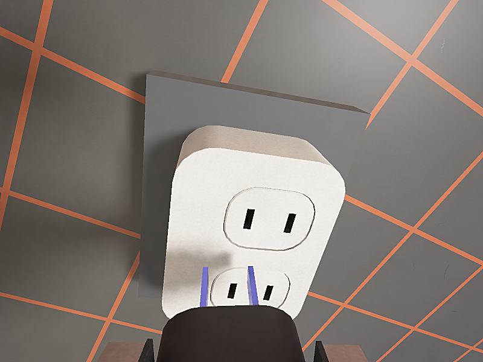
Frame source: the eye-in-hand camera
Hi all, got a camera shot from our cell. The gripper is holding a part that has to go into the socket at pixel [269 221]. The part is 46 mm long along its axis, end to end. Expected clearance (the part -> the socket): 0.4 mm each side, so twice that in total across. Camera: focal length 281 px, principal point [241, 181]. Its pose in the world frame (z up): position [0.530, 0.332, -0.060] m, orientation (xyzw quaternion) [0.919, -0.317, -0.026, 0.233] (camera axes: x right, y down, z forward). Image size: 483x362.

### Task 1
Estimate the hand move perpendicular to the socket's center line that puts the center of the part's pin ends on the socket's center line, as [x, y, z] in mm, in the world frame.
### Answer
[17.7, 1.8, 0.0]
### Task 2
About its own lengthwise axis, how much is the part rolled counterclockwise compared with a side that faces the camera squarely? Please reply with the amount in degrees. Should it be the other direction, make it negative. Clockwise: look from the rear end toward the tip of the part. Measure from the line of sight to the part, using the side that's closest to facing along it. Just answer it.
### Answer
-2
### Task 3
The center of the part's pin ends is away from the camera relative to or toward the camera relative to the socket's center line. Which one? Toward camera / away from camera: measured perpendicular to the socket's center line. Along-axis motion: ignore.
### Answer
Away
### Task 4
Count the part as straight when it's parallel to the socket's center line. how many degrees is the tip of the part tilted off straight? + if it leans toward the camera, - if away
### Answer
-2°
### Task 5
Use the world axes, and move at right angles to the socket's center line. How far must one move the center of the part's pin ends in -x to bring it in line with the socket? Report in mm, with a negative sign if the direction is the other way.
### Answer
-17.7
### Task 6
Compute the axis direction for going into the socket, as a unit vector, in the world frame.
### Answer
[0.00, 0.00, -1.00]
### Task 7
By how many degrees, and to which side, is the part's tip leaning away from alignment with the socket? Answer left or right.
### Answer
2 degrees, right
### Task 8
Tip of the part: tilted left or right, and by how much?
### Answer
Right by 2°
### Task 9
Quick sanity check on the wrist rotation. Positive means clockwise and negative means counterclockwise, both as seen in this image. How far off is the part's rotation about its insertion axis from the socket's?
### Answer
-9°
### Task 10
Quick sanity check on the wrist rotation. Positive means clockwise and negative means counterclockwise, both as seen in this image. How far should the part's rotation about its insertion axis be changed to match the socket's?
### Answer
9°
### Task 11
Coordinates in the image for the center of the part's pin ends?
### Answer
[227, 274]
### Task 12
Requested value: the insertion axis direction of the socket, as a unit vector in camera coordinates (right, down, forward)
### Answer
[-0.10, -0.44, 0.89]
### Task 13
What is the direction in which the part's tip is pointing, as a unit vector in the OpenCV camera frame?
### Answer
[-0.07, -0.42, 0.90]
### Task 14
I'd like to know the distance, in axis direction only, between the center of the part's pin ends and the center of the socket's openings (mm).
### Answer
7.9
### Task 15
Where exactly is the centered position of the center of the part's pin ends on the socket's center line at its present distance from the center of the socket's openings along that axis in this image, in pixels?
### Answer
[275, 237]
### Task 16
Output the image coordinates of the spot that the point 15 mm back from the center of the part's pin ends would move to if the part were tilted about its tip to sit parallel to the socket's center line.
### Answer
[231, 320]
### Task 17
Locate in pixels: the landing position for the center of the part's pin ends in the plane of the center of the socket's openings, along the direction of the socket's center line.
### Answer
[226, 255]
